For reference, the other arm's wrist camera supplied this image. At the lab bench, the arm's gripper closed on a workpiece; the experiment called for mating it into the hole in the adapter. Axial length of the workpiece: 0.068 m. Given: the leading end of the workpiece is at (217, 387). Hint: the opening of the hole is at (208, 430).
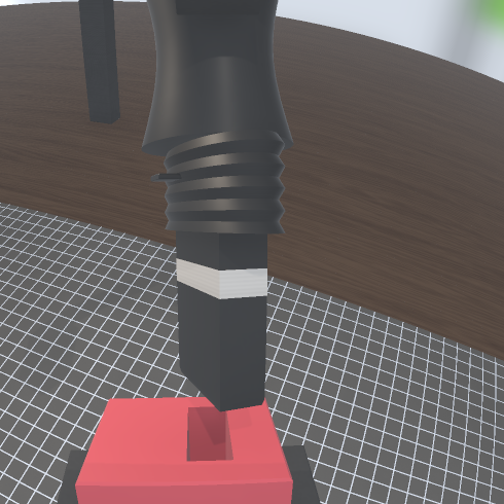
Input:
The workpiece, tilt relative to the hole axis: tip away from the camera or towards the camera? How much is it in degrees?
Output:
towards, 2°
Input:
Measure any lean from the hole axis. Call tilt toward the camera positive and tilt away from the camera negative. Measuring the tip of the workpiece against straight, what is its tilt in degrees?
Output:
+2°
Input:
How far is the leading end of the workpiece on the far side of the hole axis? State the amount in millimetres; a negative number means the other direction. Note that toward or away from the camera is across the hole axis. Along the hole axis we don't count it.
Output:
-3.2
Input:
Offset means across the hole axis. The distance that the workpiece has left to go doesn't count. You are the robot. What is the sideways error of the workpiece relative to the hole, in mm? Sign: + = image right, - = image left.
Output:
+1.7 mm
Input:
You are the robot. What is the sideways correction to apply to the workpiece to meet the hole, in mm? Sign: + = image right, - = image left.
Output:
-1.7 mm
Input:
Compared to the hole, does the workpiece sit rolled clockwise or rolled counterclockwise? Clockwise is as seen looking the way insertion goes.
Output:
counterclockwise
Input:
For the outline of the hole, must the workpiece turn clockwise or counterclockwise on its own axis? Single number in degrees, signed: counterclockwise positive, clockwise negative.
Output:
-19
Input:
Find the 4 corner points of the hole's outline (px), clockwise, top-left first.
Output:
(188, 407), (225, 406), (233, 459), (186, 461)
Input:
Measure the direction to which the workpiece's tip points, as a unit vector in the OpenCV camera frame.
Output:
[0.02, 0.95, 0.30]
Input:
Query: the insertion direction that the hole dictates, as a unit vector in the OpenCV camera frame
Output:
[0.02, 0.94, 0.33]
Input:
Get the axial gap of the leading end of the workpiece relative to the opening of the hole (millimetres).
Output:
10.0 mm
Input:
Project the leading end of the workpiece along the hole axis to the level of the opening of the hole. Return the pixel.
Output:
(218, 439)
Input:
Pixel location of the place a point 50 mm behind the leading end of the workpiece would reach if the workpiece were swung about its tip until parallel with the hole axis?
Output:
(212, 73)
